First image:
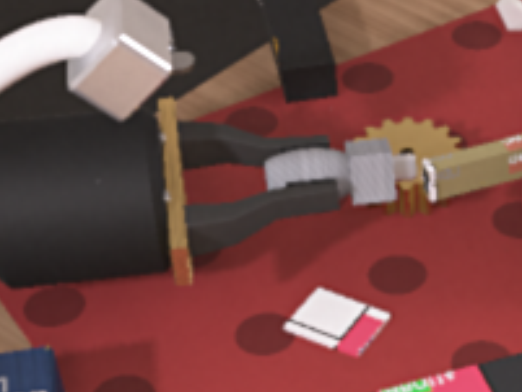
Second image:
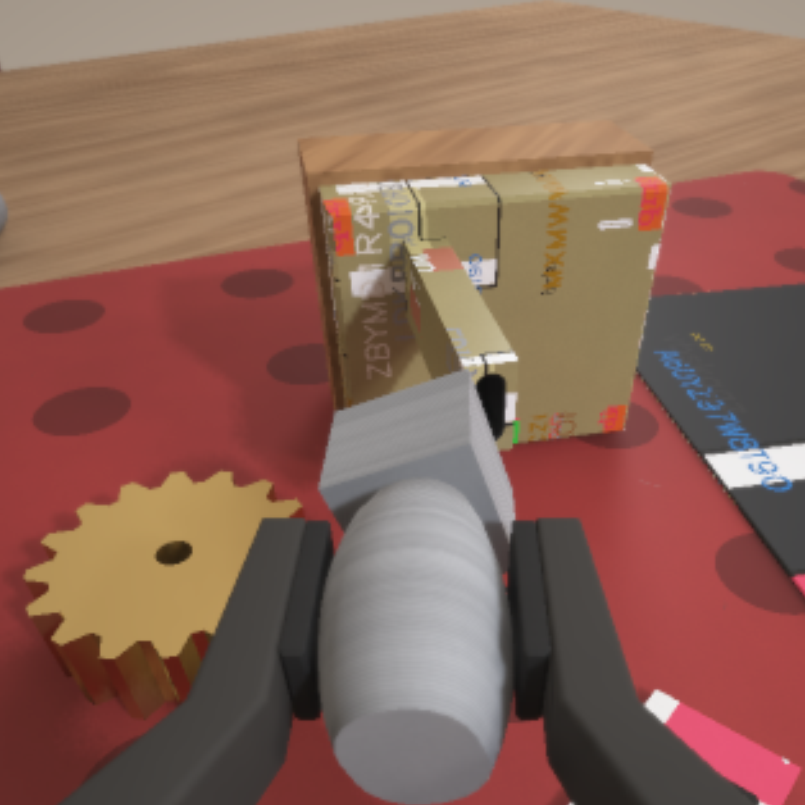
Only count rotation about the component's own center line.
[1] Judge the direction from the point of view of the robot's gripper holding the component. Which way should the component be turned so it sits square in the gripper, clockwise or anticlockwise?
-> Clockwise
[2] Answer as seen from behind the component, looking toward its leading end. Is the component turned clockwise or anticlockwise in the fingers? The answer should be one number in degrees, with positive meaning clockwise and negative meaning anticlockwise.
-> -19
